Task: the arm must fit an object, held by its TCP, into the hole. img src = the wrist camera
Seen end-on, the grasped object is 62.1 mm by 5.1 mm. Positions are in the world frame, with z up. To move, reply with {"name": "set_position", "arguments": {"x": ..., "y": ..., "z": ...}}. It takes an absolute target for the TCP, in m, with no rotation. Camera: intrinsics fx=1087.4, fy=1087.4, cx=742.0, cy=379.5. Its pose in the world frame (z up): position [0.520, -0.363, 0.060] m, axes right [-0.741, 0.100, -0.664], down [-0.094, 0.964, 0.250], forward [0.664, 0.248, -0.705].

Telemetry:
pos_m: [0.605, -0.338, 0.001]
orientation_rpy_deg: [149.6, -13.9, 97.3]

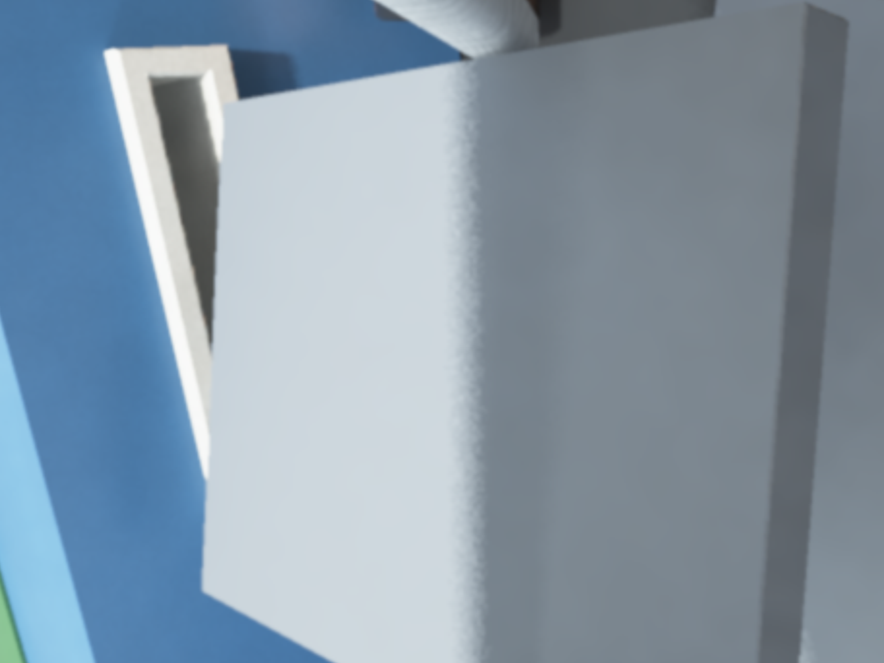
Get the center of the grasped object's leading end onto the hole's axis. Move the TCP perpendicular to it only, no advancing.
{"name": "set_position", "arguments": {"x": 0.605, "y": -0.341, "z": -0.006}}

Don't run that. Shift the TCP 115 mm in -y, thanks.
{"name": "set_position", "arguments": {"x": 0.605, "y": -0.453, "z": 0.001}}
